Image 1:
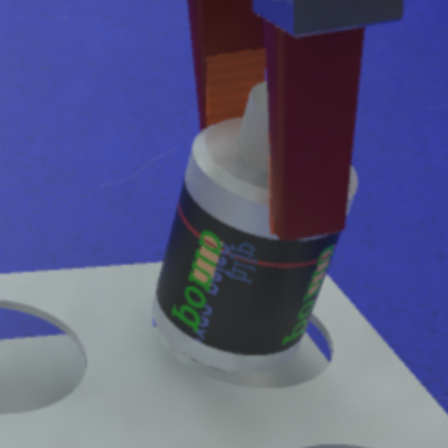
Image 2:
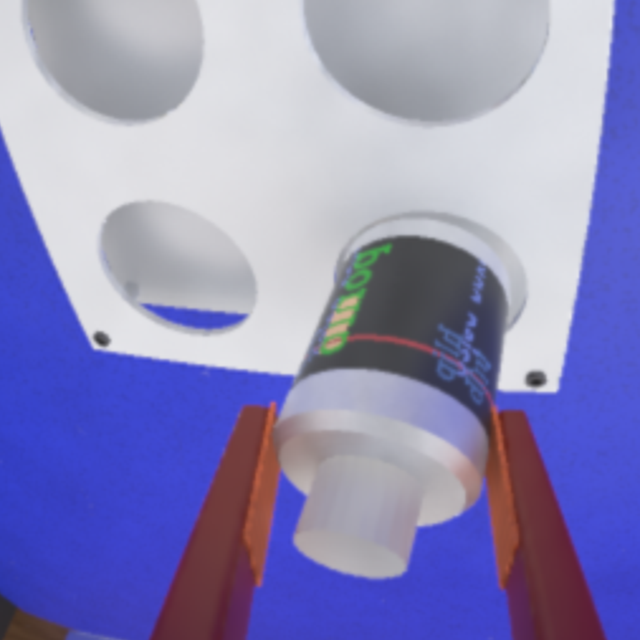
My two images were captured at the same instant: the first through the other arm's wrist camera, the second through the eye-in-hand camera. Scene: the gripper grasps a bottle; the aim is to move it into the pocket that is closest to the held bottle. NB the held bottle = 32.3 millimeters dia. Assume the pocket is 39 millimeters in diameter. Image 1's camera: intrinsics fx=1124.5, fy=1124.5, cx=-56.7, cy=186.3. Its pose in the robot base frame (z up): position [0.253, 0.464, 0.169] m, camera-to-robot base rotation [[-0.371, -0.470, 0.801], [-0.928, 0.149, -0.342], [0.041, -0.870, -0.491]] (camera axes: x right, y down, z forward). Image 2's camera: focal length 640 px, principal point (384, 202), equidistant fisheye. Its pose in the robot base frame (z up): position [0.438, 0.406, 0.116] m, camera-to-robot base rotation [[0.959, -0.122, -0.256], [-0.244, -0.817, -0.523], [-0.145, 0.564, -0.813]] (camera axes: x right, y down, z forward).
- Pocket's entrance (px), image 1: (241, 331)
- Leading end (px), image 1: (223, 327)
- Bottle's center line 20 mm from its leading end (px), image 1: (245, 255)
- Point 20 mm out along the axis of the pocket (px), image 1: (258, 255)
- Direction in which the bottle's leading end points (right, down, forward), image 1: [-0.09, 0.82, 0.56]
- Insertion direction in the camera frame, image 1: [-0.04, 0.87, 0.49]
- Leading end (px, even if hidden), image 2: (427, 278)
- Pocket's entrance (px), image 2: (430, 291)
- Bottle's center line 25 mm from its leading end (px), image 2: (400, 379)
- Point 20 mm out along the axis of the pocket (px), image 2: (419, 366)
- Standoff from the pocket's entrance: 2 mm
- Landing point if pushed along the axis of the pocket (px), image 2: (428, 273)
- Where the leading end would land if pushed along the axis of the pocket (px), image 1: (222, 333)
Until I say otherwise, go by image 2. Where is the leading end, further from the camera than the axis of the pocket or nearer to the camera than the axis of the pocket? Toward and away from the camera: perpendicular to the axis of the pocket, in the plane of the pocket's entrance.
Nearer
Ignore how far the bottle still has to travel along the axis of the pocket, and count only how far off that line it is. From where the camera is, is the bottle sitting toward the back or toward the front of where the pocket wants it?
front
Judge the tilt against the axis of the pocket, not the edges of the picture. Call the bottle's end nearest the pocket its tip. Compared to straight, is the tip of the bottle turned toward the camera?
Yes
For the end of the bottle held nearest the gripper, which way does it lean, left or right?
left
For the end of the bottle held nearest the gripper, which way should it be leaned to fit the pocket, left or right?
right
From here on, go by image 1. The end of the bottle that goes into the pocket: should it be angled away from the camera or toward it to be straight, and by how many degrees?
Toward the camera, 3°
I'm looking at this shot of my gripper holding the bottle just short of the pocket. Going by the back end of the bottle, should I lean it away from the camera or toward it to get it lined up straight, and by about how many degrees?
Away from the camera, 3°
